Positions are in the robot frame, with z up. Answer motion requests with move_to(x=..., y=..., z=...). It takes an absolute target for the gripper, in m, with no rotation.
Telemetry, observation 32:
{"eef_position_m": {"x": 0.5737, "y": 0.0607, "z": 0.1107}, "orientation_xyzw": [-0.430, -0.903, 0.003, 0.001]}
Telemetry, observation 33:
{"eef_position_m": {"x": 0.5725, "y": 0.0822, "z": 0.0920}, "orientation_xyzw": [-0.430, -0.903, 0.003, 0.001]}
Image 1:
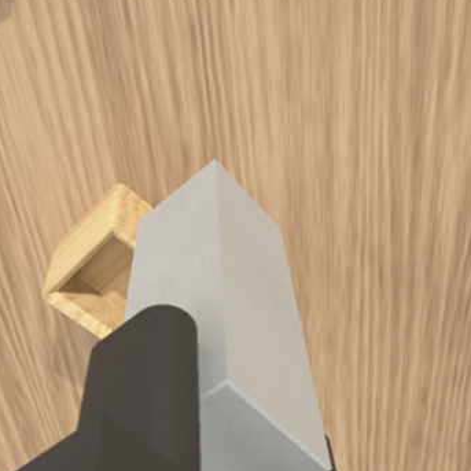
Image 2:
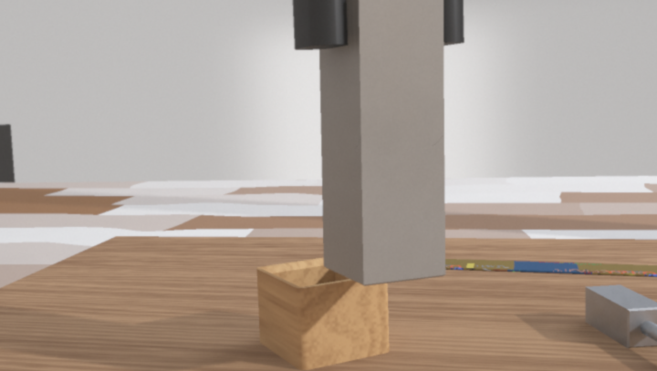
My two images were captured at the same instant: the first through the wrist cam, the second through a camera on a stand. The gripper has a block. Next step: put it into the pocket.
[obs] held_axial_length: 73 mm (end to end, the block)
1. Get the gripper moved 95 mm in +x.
move_to(x=0.6675, y=0.0822, z=0.0920)
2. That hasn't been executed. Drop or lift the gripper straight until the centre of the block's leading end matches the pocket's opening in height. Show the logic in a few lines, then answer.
Now at {"x": 0.5725, "y": 0.0822, "z": 0.0920}
Move by {"x": 0.0000, "y": 0.0000, "z": -0.0066}
x: 0.5725 + 0.0000 = 0.5725
y: 0.0822 + 0.0000 = 0.0822
z: 0.0920 - 0.0066 = 0.0854
So: move_to(x=0.5725, y=0.0822, z=0.0854)
